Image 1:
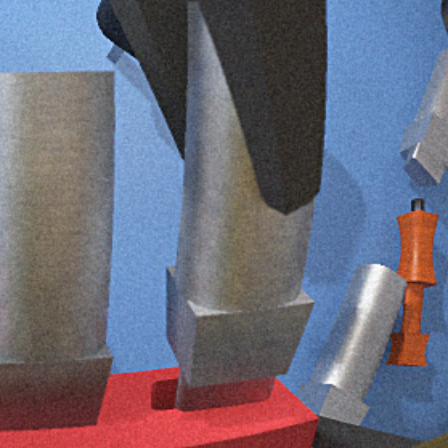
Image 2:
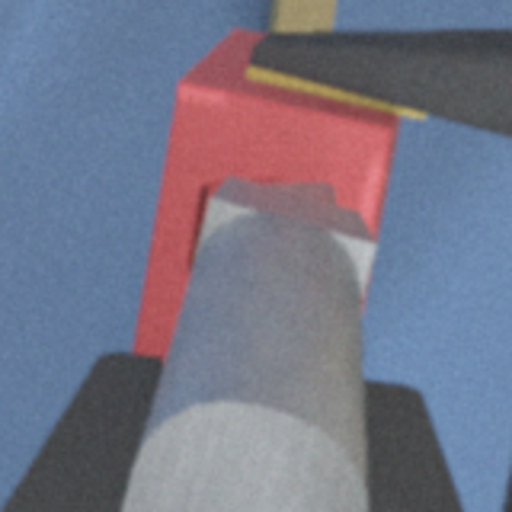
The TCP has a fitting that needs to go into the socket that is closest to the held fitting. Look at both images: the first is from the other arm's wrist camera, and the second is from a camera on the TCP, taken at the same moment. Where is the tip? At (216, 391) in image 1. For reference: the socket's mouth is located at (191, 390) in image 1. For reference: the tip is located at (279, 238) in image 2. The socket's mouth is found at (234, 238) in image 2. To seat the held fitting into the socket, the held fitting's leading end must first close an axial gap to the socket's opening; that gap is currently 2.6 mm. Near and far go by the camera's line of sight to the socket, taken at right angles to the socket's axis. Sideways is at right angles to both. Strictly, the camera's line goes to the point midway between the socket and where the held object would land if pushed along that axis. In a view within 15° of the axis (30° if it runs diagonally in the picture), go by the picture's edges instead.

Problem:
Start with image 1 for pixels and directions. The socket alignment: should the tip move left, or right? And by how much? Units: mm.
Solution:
4.6 mm left
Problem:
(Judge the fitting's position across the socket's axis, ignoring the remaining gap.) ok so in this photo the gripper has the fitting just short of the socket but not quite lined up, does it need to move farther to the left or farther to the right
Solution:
farther to the left
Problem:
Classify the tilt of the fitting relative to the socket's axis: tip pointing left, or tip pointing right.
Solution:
left
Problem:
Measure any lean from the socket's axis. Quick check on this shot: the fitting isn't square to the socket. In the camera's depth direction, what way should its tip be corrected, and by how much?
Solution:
Toward the camera, 6°
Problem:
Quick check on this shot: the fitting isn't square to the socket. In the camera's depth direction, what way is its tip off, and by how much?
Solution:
Away from the camera, 6°
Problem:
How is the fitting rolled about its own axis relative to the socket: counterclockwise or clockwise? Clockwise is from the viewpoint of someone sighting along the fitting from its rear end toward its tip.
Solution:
clockwise
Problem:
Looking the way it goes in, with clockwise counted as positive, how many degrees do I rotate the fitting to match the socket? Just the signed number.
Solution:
-4
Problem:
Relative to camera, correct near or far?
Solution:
Far
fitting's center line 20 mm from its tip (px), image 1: (236, 291)
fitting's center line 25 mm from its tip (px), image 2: (268, 320)
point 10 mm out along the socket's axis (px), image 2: (219, 265)
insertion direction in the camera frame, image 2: [0.23, -0.10, 0.97]
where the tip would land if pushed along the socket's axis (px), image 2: (282, 232)
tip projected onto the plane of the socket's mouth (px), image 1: (214, 403)
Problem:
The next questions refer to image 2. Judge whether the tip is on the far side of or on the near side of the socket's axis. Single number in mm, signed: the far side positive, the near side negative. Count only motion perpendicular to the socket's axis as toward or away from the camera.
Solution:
-3.9
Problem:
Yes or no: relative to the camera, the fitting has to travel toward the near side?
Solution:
No
